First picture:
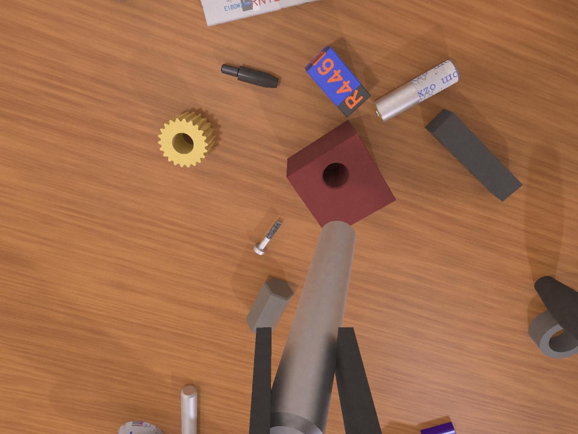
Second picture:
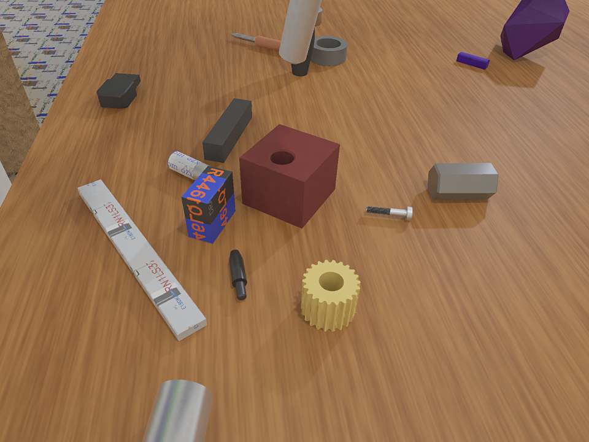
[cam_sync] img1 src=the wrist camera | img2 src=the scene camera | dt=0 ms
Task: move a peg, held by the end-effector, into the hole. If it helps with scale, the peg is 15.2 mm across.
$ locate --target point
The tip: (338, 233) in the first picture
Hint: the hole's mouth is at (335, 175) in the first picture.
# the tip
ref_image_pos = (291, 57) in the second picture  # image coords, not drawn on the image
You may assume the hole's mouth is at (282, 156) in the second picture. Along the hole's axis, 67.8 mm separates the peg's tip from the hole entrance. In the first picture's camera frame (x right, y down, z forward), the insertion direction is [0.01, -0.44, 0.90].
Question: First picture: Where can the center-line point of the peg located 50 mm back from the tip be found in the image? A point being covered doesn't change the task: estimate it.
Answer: (318, 319)

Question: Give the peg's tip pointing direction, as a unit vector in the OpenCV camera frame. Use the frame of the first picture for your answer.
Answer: [0.24, -0.51, 0.83]

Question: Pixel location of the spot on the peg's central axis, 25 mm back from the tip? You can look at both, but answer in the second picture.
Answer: (302, 14)

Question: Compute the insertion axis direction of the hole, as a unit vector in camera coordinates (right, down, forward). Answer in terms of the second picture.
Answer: [-0.03, 0.74, 0.68]

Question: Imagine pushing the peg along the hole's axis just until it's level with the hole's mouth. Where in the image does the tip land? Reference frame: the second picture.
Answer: (289, 160)

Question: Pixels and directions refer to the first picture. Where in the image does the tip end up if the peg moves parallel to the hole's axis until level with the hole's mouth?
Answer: (326, 179)

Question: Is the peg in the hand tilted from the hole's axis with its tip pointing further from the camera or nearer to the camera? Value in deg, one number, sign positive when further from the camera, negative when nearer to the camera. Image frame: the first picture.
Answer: -1

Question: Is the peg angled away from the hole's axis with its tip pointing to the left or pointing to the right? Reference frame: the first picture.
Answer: Right

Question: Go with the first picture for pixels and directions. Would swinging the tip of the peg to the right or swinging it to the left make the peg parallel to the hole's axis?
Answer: Left

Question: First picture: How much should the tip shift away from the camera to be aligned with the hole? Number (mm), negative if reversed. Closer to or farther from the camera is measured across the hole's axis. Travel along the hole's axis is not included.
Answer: -0.7

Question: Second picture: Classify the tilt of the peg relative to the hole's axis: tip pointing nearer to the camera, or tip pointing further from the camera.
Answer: Further

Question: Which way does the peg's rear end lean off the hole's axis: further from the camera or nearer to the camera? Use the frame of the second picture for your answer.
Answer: Nearer
